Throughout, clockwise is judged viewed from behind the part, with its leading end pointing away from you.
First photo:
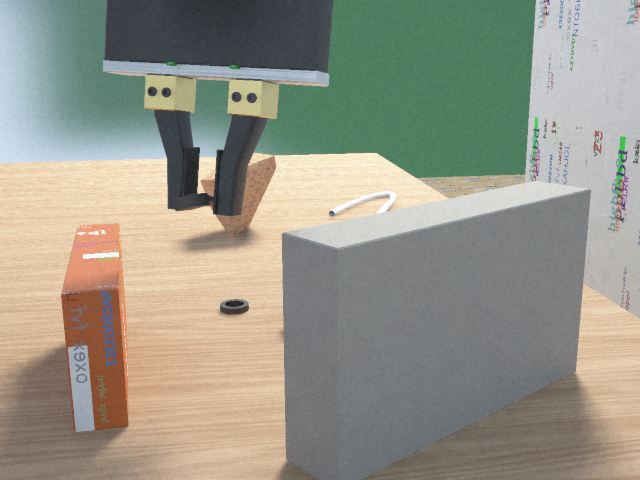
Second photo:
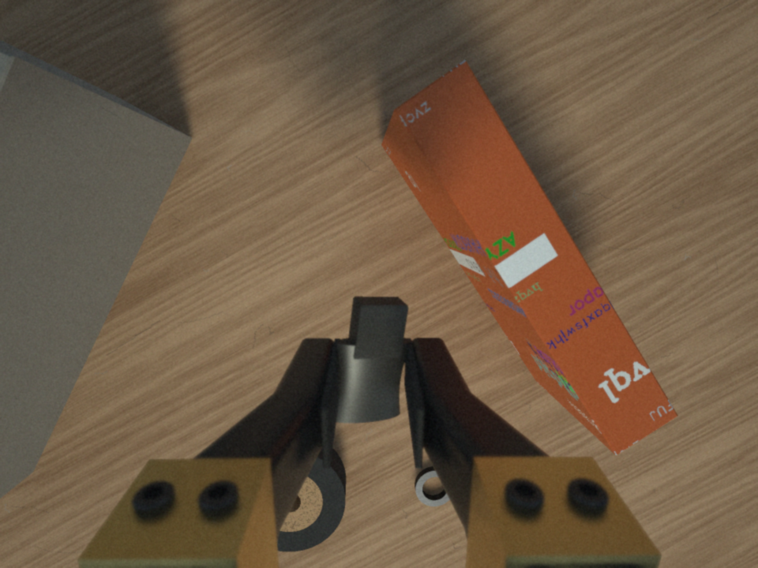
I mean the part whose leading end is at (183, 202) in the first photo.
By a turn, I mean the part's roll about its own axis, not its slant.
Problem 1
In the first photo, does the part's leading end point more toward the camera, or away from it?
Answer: Toward
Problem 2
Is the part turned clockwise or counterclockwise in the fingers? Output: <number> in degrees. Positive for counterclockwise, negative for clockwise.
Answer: -19.0
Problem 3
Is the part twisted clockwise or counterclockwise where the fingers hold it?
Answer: Clockwise
